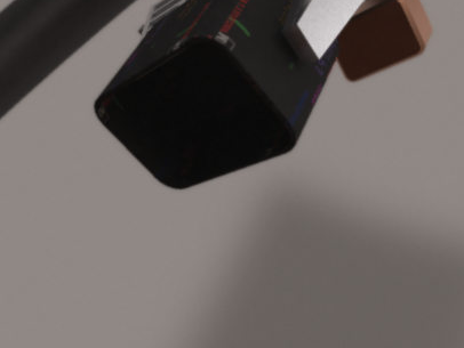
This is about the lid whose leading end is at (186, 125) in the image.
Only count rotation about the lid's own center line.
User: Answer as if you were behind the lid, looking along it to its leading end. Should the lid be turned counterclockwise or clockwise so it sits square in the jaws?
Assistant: counterclockwise
